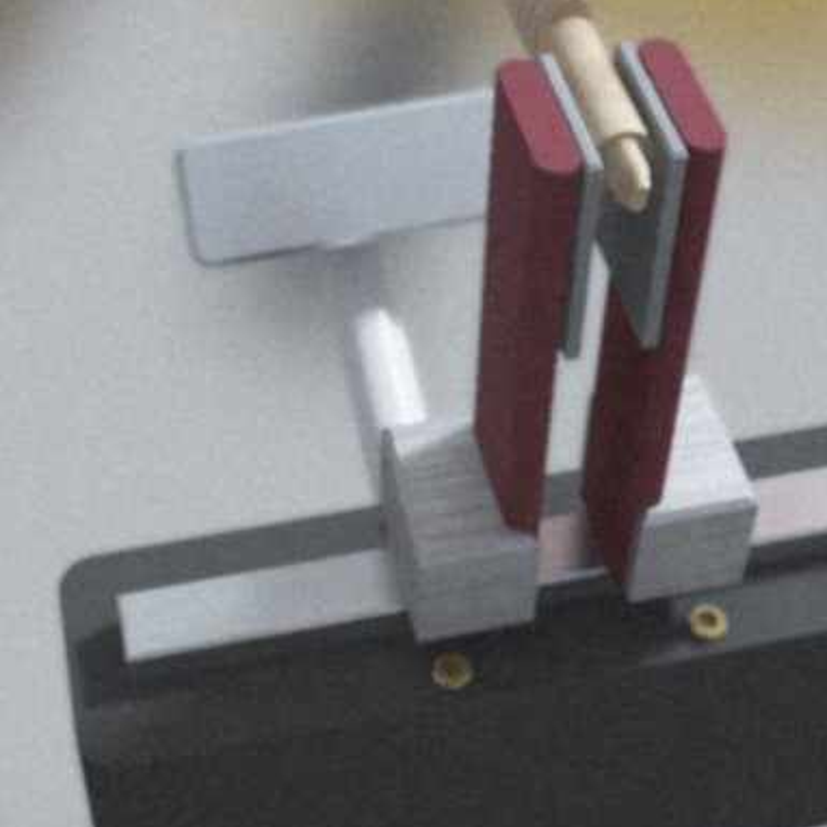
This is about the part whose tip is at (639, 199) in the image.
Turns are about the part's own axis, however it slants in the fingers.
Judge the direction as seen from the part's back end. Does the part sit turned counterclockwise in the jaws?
yes
